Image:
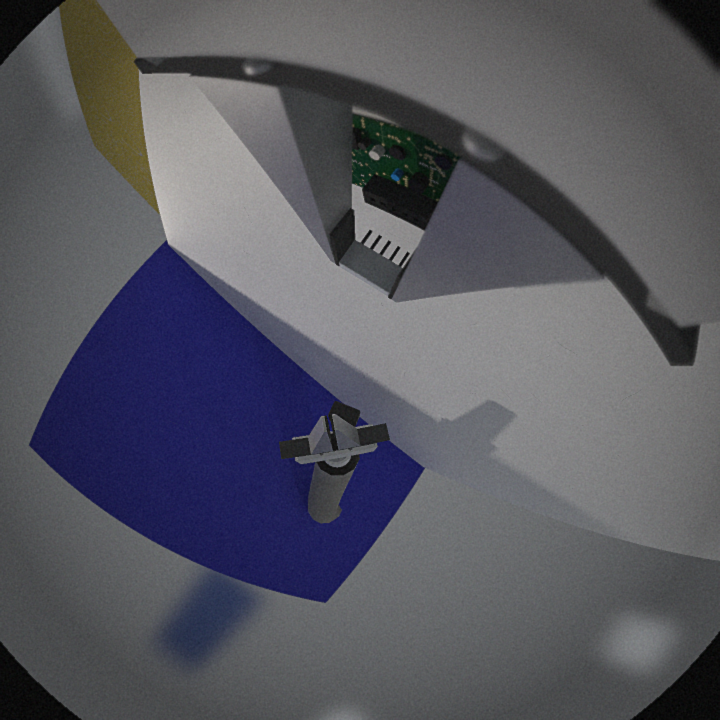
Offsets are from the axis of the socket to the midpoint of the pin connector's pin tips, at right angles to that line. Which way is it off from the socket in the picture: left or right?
Right
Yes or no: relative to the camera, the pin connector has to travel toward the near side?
Yes
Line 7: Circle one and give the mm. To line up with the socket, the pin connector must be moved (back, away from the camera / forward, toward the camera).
Forward, toward the camera, 17.5 mm
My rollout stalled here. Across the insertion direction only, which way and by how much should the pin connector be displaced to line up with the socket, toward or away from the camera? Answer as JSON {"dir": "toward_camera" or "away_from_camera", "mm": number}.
{"dir": "toward_camera", "mm": 17.5}
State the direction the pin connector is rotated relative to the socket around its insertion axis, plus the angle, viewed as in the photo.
clockwise, 9°
